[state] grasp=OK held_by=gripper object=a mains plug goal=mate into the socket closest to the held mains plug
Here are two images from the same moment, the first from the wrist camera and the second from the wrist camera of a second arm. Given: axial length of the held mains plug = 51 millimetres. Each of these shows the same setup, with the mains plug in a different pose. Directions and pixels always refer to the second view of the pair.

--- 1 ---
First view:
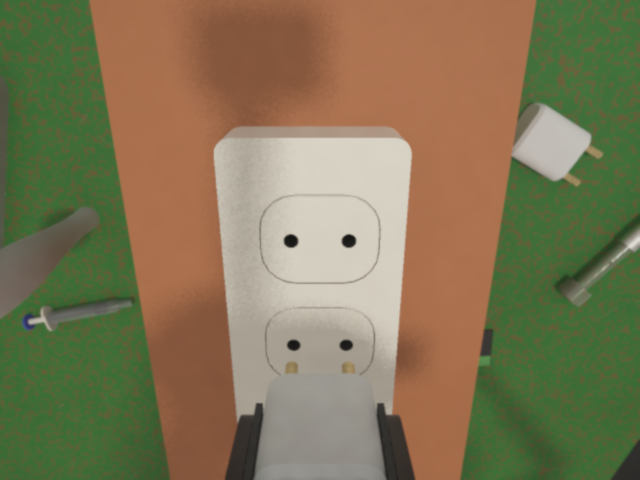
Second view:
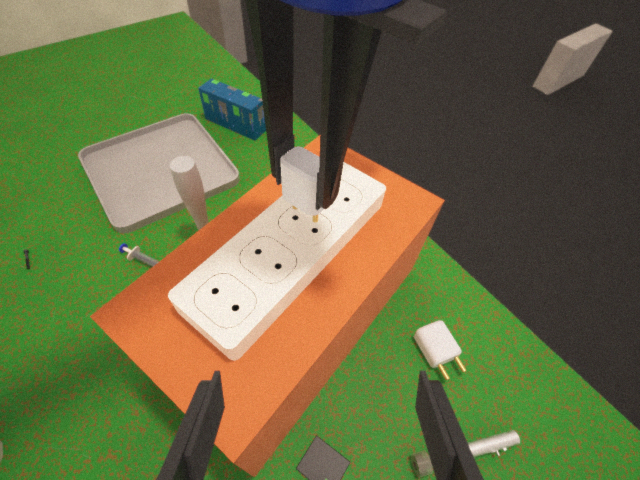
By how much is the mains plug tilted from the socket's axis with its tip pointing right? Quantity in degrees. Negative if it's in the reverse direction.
0
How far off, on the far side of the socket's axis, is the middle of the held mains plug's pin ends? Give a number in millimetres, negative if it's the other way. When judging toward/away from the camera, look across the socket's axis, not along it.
0.0
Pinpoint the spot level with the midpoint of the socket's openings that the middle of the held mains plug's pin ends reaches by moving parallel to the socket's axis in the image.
(305, 224)

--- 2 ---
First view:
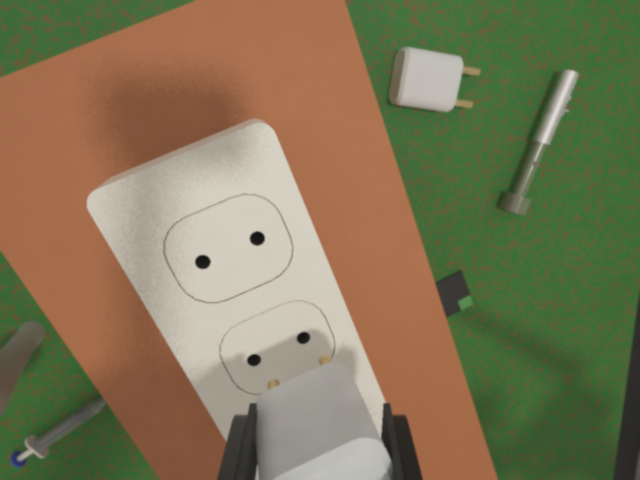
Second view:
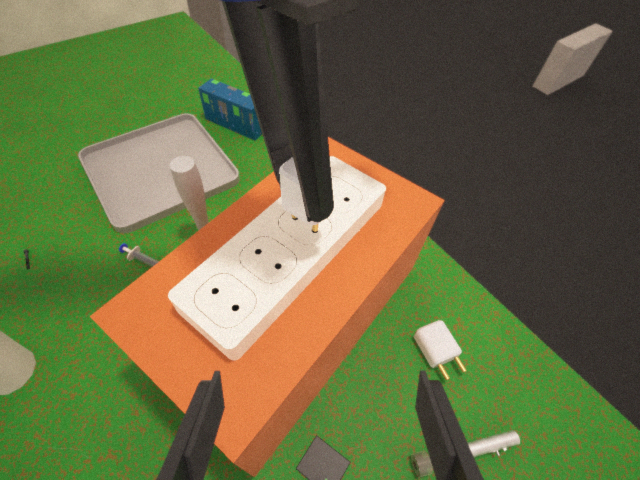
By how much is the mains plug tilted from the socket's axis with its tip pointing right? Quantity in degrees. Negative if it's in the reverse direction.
0
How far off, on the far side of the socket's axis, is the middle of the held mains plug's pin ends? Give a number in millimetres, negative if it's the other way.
-6.7
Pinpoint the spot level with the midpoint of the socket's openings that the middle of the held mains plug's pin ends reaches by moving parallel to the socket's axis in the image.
(304, 231)

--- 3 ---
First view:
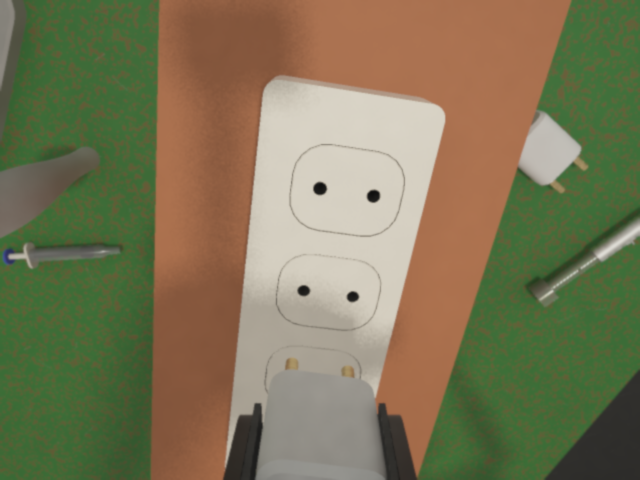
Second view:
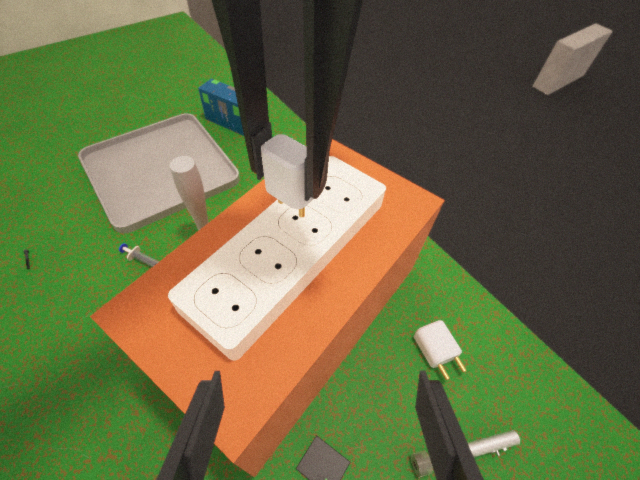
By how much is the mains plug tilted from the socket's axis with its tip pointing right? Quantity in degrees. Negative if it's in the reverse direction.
1
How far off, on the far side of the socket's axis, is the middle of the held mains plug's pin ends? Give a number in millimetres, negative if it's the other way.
-8.3
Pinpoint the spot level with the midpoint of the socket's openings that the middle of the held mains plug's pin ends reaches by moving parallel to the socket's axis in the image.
(292, 232)

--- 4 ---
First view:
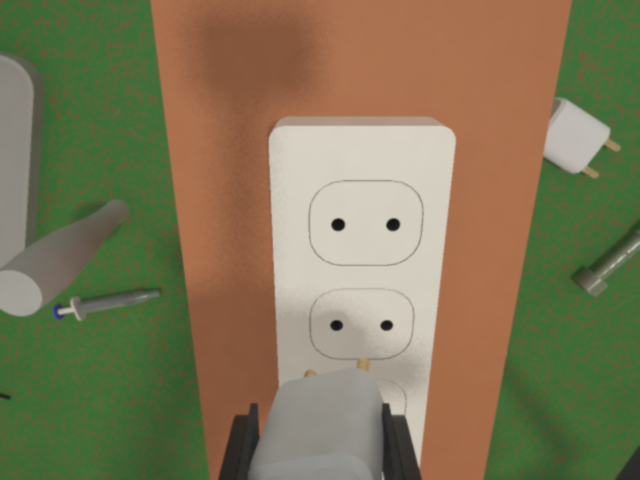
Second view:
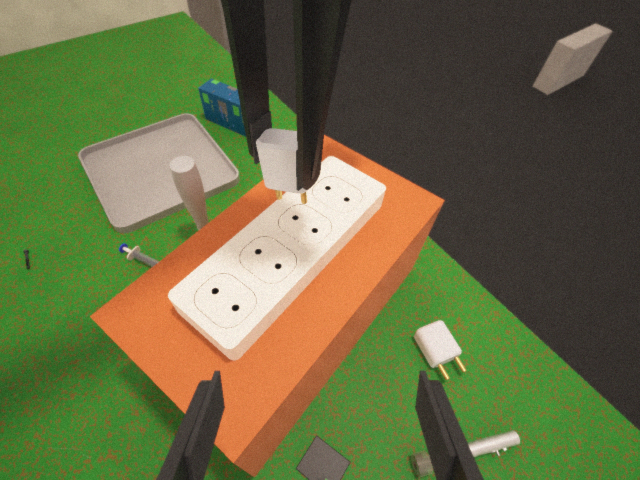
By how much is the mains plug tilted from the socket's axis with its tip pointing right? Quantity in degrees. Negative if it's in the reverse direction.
6
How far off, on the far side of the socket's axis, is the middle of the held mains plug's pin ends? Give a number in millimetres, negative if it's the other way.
4.4
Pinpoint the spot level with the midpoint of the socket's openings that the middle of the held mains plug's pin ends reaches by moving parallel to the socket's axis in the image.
(292, 219)

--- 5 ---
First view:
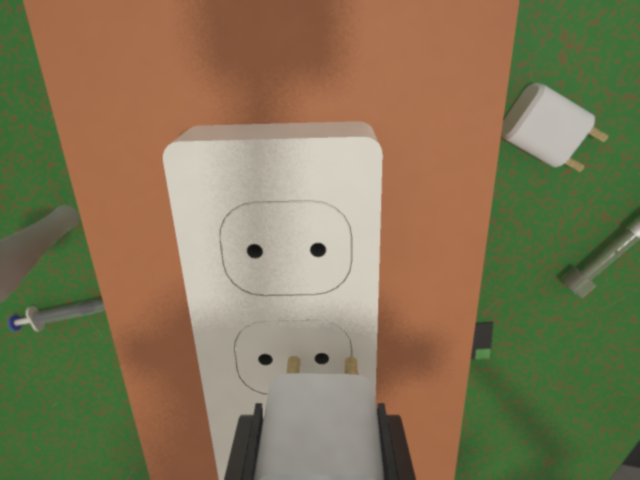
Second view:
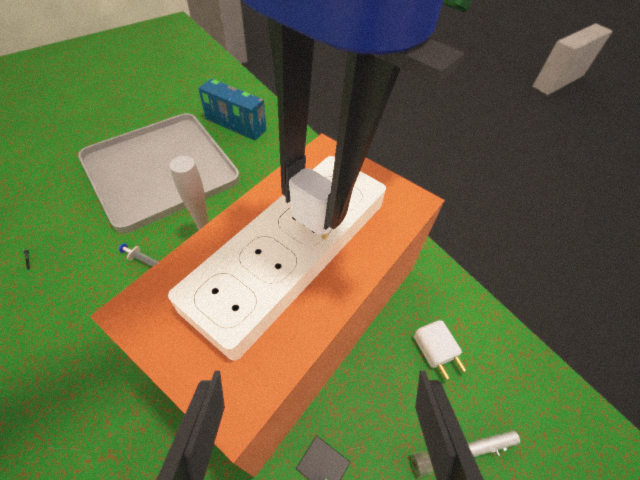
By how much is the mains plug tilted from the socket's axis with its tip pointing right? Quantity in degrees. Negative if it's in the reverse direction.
2
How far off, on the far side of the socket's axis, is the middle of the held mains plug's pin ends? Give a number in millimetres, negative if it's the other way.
-6.2
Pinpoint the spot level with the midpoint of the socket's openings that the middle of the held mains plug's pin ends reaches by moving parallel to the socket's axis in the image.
(314, 230)
